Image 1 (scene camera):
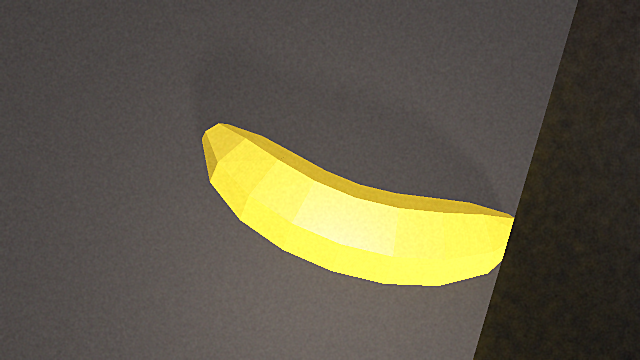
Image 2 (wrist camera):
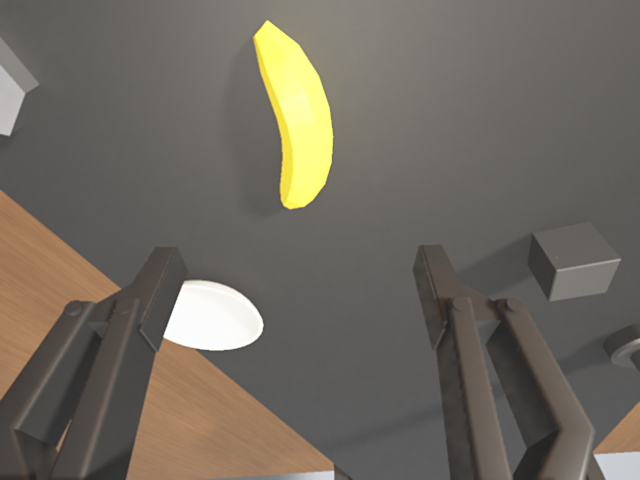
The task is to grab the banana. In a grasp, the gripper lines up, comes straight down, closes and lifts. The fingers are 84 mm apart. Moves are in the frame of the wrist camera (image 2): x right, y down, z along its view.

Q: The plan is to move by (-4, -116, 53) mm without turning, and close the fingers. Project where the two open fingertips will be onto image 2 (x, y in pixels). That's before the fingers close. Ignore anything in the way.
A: (217, 31) and (378, 28)

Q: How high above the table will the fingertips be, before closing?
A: 11 mm

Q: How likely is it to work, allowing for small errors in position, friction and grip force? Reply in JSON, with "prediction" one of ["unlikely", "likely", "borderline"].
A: {"prediction": "unlikely"}

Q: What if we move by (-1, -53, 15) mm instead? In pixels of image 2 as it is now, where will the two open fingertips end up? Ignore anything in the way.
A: (195, 127) and (403, 124)

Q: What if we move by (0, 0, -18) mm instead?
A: (159, 262) and (432, 260)

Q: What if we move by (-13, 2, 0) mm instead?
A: (146, 264) and (378, 262)

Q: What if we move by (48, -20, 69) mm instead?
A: (317, 216) and (465, 215)
